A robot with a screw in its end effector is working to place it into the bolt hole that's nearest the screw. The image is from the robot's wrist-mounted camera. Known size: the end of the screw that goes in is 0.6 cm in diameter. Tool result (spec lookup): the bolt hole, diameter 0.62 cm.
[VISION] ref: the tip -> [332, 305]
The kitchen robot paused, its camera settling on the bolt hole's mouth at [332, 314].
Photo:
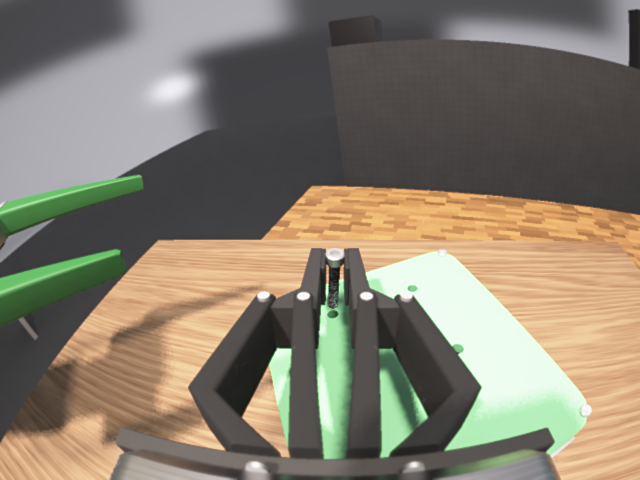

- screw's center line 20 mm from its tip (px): [334, 278]
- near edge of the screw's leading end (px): [333, 309]
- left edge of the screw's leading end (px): [327, 305]
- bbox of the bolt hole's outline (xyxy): [327, 310, 338, 318]
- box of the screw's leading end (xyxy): [327, 301, 337, 309]
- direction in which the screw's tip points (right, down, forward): [-0.04, 0.81, 0.59]
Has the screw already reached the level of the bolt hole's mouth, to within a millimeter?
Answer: yes
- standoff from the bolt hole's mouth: 0.6 mm
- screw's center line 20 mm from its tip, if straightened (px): [327, 278]
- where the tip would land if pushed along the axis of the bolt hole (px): [332, 306]
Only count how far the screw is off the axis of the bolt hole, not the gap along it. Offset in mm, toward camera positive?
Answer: -6.3 mm
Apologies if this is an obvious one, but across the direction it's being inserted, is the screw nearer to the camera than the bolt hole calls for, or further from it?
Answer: further
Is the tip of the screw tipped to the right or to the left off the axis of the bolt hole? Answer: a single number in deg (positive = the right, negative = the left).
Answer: -9
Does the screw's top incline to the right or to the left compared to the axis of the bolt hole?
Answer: right
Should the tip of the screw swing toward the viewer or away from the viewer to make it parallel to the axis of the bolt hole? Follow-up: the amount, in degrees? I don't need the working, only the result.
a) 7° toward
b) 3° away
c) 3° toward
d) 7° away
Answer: c
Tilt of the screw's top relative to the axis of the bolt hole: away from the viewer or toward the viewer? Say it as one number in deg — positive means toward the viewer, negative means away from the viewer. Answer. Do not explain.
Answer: 3
